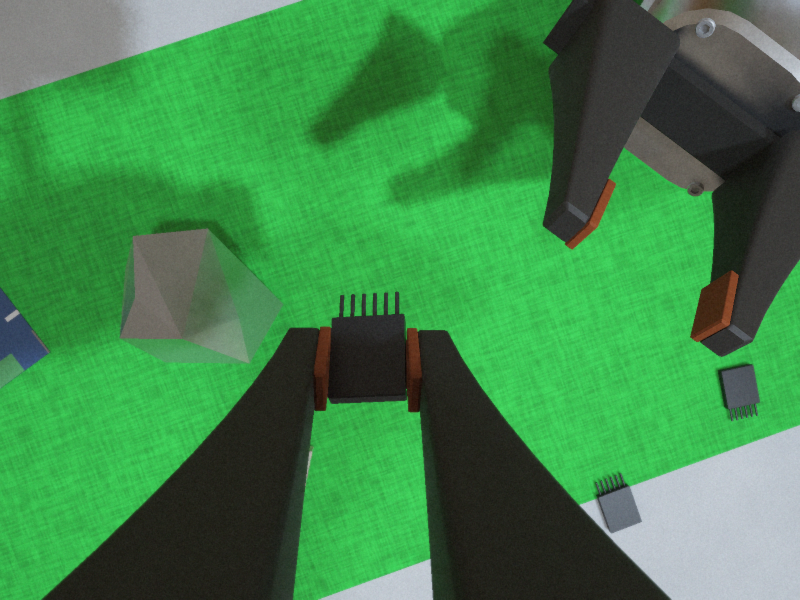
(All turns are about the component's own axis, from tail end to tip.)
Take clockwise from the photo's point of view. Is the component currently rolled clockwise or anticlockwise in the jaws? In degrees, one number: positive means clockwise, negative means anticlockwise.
-8.5

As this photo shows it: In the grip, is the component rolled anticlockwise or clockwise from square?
Anticlockwise

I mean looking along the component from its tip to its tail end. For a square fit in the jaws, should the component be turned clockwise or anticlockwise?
Anticlockwise
